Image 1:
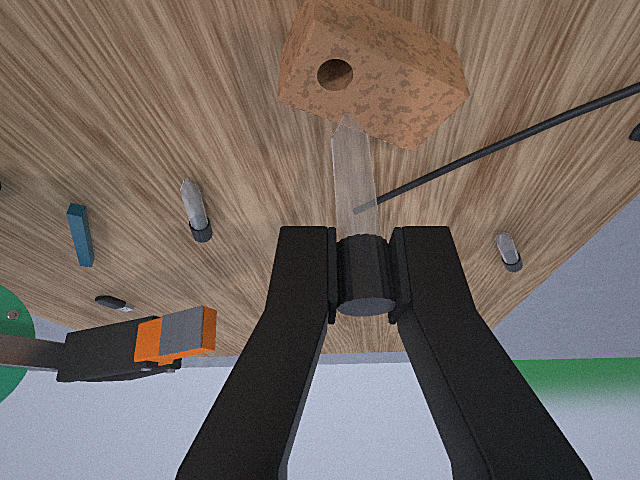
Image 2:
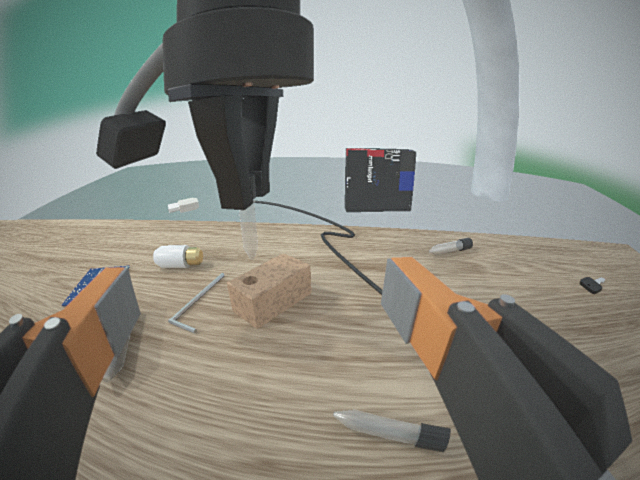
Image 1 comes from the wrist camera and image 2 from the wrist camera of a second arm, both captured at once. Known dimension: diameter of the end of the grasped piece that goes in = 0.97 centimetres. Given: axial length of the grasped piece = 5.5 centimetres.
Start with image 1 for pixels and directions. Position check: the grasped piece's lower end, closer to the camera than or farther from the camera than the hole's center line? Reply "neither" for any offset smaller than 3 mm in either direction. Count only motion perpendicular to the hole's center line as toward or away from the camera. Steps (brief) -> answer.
Image 1: leading end at [347, 116], hole at [335, 75]
Image 2: leading end at [252, 259], hole at [250, 280]
Let g be the gap along the axis, d the offset away from image 1's camera, and s the offset to the right in image 1
s ≈ 3.0 mm
In image 1 it looks 10.5 mm out along the axis: 0.6 g + 0.8 d - 0.02 s = 10.5
In image 2 it looks 13.4 mm out along the axis: 0.84 g - 0.24 d + 0.48 s = 13.4
Solving: g = 14.8 mm, d = 2.1 mm
Answer: neither
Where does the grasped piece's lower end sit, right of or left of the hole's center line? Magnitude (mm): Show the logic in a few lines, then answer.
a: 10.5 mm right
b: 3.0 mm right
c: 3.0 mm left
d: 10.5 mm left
Leading end at [347, 116], hole at [335, 75]
Gap along the axis ≈ 14.8 mm
Pushed straight in, it lands at [345, 81]
Its miss has a component of 10.1 px right
Scale that way ≈ 3.41 px/mm
Offset = 10.1 / 3.41 = 3.0 mm
Answer: b
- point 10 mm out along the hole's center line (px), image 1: [335, 99]
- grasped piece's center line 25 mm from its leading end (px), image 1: [354, 189]
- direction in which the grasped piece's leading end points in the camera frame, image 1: [-0.04, -0.87, 0.48]
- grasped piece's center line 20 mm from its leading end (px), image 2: [249, 230]
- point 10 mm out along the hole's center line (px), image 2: [248, 267]
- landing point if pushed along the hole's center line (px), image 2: [254, 278]
